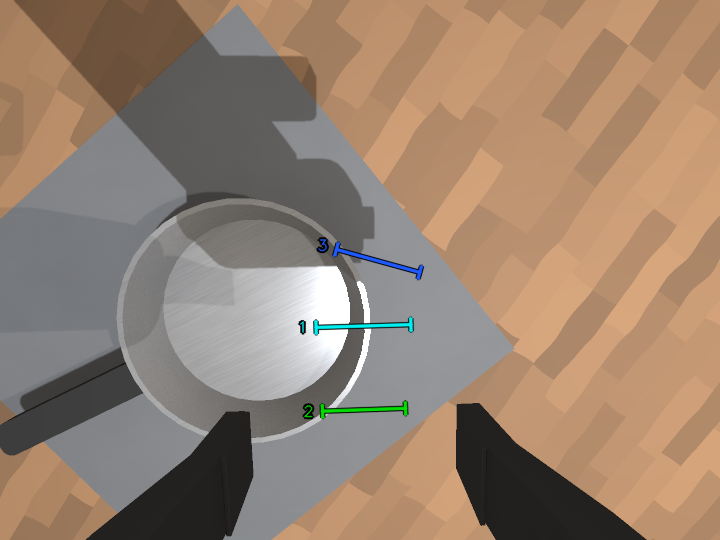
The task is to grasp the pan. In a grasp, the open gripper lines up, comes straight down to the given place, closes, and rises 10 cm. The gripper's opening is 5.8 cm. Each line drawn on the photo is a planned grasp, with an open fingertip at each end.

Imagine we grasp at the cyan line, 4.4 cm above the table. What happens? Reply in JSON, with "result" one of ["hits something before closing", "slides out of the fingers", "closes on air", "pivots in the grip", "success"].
{"result": "closes on air"}
